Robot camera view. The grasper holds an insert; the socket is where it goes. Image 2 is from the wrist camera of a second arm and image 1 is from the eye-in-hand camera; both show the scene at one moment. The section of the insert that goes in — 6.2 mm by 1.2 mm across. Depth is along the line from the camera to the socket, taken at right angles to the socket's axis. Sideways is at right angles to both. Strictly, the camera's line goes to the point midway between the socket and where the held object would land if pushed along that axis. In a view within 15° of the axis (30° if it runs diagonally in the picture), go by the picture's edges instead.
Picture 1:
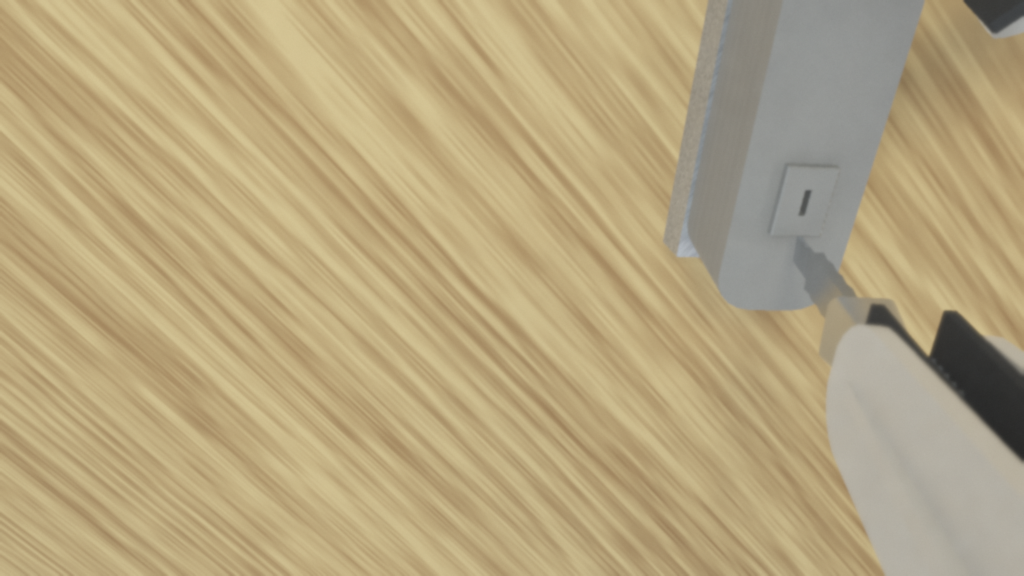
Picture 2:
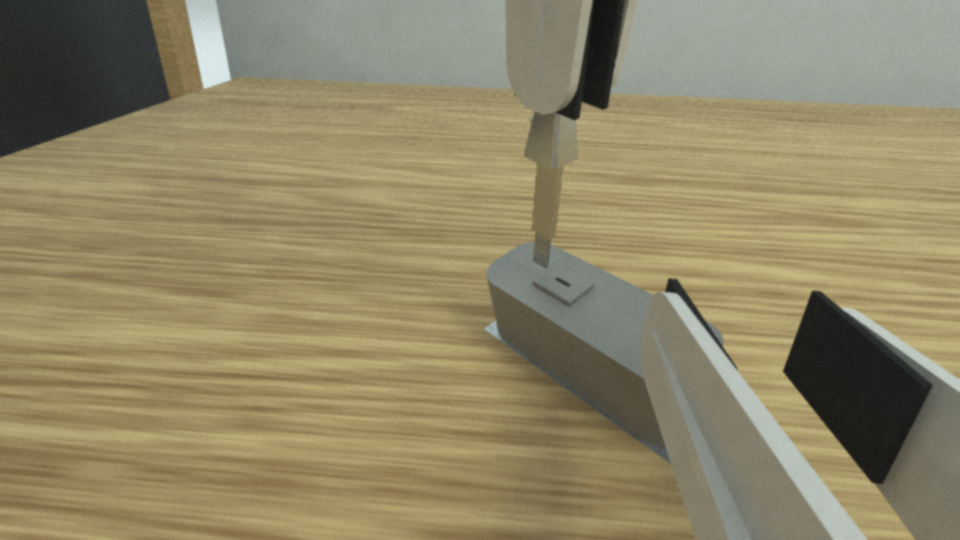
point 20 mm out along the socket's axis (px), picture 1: (842, 244)
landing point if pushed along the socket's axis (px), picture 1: (793, 243)
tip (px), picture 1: (797, 248)
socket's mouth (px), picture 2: (562, 281)
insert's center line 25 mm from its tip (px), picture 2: (546, 202)
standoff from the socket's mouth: 2.5 mm
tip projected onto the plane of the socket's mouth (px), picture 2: (541, 269)
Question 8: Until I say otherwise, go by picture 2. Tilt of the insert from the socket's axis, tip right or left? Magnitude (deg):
left, 10°
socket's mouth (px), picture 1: (805, 203)
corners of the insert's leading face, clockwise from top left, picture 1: (797, 236), (802, 236), (797, 261), (792, 261)
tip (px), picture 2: (540, 264)
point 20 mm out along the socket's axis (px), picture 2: (557, 233)
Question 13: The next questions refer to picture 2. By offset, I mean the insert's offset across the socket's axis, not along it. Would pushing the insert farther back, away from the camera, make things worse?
Yes
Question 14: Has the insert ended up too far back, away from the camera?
Yes
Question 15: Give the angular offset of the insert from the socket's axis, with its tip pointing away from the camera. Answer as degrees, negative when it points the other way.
0
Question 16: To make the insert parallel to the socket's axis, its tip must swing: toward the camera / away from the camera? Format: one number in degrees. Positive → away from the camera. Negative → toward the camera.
0
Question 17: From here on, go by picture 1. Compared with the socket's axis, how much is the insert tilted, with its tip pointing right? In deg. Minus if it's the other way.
1
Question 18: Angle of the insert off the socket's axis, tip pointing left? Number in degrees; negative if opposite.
-1
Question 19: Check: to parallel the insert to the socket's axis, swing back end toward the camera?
no
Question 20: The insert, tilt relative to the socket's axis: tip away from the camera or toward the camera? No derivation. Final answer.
away
